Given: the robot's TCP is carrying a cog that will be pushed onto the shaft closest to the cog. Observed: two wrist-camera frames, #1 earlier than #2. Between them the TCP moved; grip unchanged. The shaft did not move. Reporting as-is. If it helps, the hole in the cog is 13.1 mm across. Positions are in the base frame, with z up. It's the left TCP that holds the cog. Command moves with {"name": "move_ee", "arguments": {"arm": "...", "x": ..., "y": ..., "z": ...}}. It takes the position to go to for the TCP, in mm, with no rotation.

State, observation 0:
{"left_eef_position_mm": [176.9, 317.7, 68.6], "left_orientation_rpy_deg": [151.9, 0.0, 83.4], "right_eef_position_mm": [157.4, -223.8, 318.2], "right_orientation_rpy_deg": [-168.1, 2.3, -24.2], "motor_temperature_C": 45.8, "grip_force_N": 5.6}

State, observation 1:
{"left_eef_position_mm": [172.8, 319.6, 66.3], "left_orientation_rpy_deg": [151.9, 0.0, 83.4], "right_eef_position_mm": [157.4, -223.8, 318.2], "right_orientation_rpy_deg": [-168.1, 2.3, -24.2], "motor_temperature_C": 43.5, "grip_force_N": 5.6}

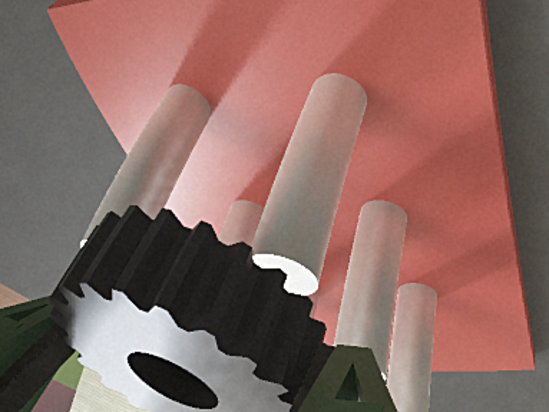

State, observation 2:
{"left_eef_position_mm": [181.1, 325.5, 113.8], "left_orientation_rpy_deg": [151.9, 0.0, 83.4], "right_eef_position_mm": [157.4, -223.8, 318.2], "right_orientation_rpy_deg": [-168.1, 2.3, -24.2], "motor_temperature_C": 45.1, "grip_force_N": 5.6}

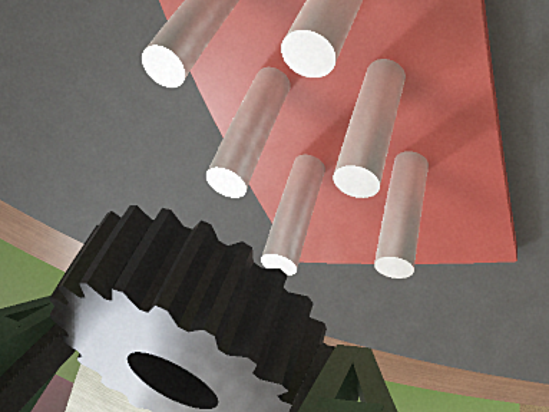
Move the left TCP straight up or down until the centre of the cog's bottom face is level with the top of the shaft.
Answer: {"name": "move_ee", "arguments": {"arm": "left", "x": 181.1, "y": 325.5, "z": 55.1}}
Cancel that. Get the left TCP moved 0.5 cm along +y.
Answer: {"name": "move_ee", "arguments": {"arm": "left", "x": 181.1, "y": 330.5, "z": 113.8}}
